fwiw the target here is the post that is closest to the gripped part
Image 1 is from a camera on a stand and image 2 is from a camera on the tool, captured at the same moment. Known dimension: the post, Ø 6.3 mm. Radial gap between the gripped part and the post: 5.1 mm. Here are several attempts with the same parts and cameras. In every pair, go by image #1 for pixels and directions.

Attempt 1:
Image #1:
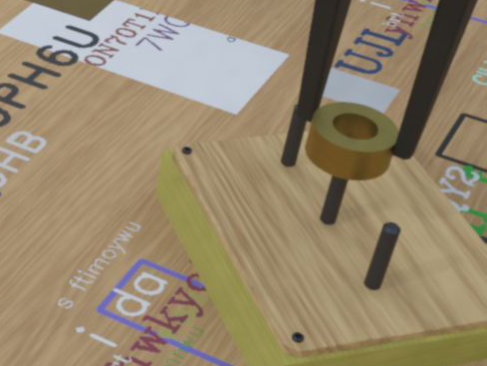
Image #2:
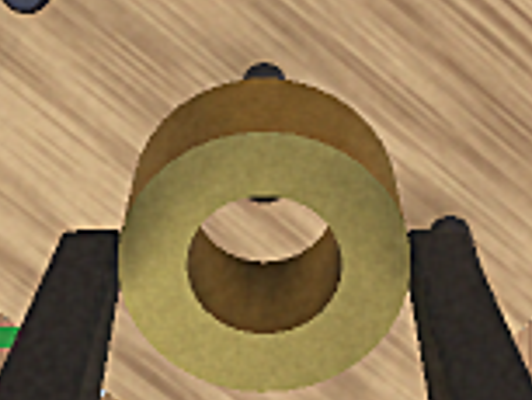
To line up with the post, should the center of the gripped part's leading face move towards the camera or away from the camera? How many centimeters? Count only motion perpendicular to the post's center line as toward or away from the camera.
0.00 cm

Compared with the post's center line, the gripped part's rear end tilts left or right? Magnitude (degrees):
0.0°

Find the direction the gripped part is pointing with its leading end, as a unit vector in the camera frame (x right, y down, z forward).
[-0.09, 0.75, 0.66]

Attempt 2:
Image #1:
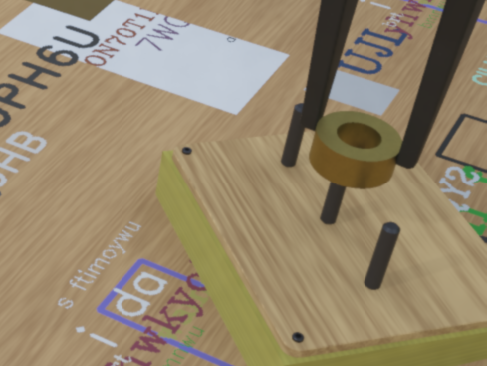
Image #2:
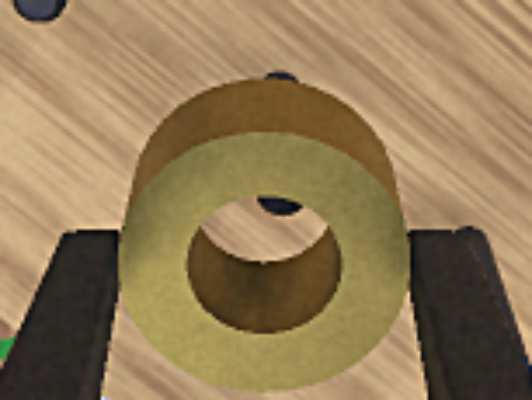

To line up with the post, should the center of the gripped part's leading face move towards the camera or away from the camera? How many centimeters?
Away, 0.04 cm

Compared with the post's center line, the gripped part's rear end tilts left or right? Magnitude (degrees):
0.0°

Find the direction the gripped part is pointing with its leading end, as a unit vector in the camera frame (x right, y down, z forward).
[-0.09, 0.75, 0.66]
